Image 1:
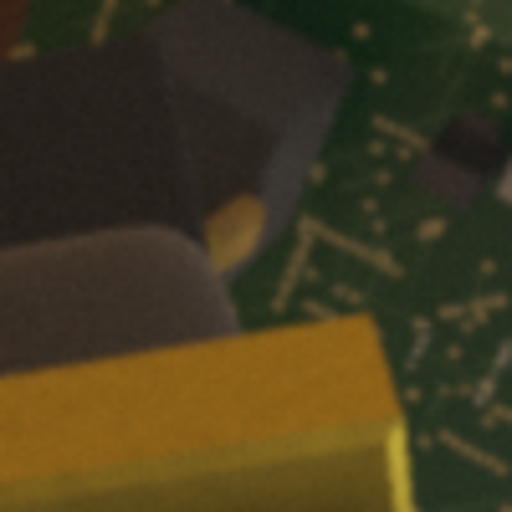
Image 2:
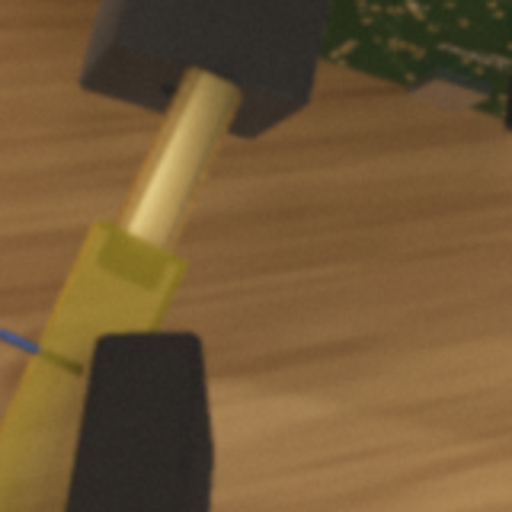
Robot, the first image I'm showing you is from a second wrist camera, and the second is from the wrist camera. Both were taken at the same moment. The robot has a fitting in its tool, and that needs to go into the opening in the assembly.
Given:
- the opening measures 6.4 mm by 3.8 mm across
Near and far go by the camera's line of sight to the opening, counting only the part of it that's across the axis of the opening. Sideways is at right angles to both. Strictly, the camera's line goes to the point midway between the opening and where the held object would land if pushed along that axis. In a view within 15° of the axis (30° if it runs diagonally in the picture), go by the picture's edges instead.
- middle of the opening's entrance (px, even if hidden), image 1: (162, 177)
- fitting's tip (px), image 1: (243, 226)
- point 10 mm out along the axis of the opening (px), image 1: (111, 221)
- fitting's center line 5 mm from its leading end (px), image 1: (223, 239)
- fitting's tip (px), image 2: (214, 81)
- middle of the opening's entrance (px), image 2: (189, 96)
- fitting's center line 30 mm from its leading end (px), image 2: (67, 403)
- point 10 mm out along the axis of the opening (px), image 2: (164, 196)
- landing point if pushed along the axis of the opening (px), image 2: (216, 75)
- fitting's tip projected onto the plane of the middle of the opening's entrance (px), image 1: (246, 223)
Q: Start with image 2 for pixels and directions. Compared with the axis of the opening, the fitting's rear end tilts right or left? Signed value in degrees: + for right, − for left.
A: -10
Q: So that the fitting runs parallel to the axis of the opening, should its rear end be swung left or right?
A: right
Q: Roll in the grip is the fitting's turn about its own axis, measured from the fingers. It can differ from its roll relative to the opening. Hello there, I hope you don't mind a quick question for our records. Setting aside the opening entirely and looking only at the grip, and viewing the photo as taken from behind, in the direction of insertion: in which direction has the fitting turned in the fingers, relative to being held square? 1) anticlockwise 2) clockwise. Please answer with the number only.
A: 2
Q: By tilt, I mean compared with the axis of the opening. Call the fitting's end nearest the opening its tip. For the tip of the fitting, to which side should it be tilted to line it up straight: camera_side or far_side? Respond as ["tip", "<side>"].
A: ["tip", "camera_side"]
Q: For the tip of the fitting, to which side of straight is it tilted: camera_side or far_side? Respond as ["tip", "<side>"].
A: ["tip", "far_side"]
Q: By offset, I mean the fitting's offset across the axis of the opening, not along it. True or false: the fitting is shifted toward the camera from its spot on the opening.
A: True
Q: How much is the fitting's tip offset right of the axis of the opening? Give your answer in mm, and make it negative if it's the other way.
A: 2.0
